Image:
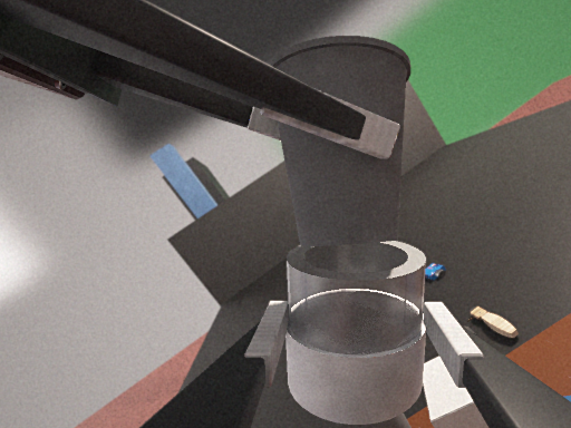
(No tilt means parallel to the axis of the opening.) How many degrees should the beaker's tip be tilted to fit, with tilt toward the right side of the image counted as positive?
-4°

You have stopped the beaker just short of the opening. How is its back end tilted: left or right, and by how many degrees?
Left, 4°

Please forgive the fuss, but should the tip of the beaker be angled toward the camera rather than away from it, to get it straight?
No

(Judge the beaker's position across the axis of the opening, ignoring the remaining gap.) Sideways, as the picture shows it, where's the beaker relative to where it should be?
Too far left

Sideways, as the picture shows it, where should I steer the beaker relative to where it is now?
Further right

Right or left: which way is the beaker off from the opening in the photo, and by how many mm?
Left, 2.3 mm
